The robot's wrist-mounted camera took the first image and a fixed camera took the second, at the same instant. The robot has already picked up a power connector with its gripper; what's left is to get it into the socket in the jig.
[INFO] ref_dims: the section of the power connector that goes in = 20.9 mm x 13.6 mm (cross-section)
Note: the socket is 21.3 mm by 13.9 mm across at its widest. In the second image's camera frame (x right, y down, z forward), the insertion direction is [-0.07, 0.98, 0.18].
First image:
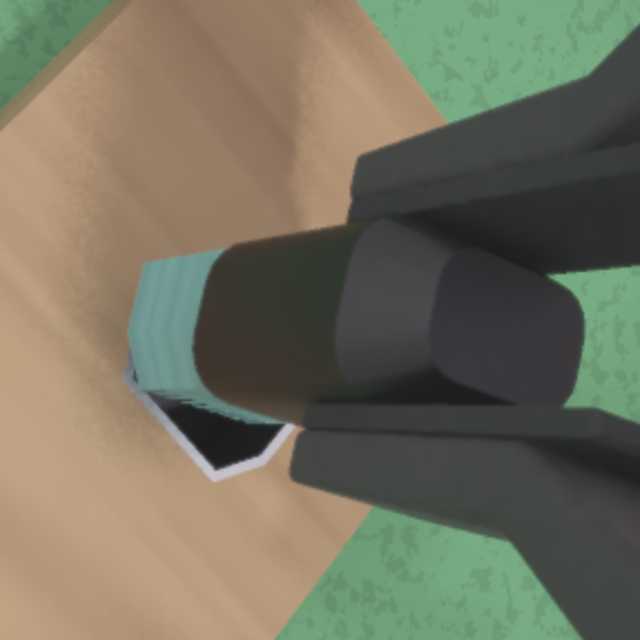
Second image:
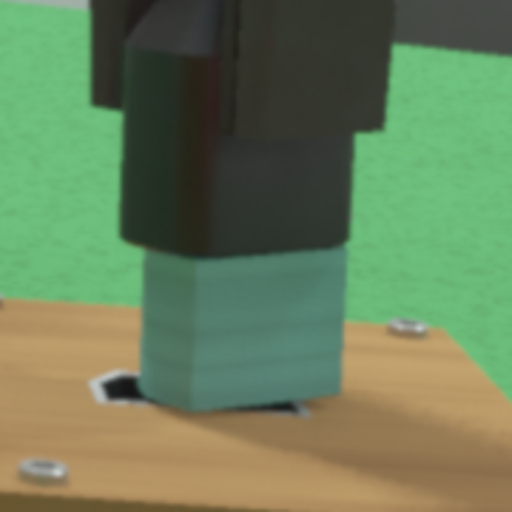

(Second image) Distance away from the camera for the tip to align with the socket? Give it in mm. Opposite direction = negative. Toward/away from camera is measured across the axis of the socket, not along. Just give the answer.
1.5
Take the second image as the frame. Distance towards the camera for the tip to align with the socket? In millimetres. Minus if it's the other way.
-1.5
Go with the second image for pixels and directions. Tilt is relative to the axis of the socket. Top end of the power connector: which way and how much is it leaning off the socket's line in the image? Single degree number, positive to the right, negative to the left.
-3°
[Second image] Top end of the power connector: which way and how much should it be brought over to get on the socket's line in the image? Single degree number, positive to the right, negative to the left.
3°
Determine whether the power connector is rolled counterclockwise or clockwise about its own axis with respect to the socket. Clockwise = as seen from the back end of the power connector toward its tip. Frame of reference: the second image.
Counterclockwise
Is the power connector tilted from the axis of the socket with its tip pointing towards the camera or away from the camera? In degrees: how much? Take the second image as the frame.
Towards, 1°
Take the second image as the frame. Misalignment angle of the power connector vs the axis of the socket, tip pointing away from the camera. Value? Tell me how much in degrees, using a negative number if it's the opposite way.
-1
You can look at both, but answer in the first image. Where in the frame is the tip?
(206, 348)
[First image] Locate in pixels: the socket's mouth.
(210, 381)
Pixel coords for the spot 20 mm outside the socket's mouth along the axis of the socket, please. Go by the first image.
(318, 369)
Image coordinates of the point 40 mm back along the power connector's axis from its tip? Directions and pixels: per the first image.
(466, 334)
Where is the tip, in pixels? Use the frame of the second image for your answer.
(228, 392)
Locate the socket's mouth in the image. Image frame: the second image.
(195, 392)
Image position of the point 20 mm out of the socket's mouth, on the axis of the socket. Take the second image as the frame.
(212, 216)
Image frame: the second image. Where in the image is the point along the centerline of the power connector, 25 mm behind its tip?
(237, 170)
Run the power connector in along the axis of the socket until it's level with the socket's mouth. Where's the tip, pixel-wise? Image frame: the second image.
(227, 399)
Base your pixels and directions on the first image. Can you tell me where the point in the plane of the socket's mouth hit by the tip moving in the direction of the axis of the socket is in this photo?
(203, 348)
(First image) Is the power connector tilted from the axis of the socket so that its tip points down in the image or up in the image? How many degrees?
Up, 3°
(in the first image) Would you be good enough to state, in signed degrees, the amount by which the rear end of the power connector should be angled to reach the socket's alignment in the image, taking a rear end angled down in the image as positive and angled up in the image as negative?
-3°
